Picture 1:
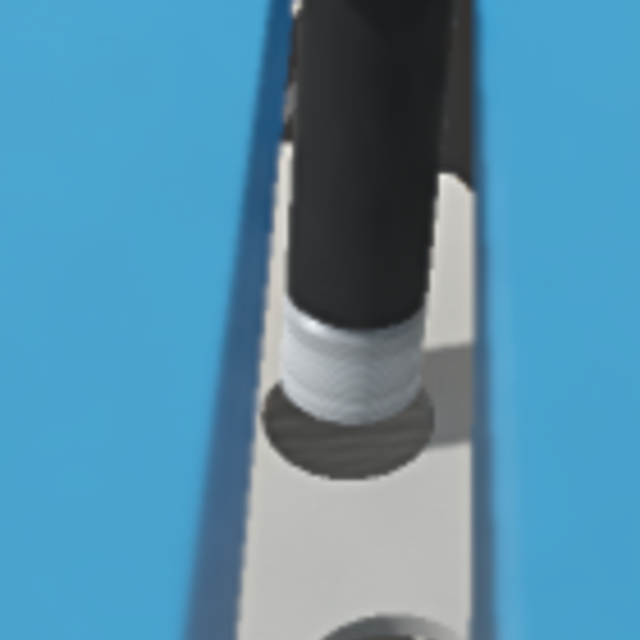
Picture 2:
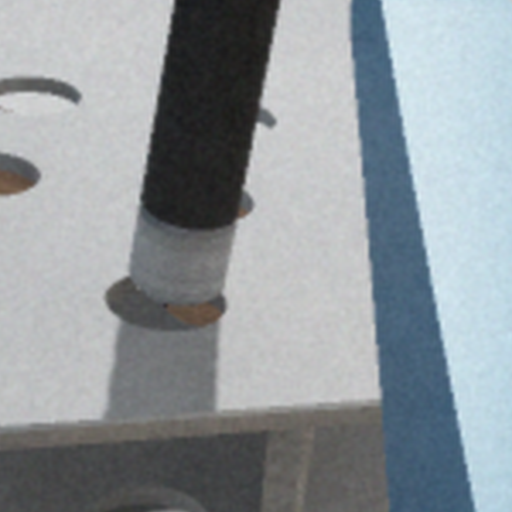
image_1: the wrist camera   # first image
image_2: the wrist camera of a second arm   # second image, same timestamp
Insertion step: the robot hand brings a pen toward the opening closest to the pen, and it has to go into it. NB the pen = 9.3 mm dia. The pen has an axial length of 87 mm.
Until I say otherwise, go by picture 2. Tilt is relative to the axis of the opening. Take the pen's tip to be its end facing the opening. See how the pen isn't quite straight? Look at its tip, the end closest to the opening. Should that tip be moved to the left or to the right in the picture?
Right
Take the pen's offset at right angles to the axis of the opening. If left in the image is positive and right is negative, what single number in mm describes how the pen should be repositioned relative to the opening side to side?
+0.7 mm
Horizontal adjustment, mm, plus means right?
-0.7 mm
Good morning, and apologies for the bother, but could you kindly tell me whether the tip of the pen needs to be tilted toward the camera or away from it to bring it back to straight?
Toward
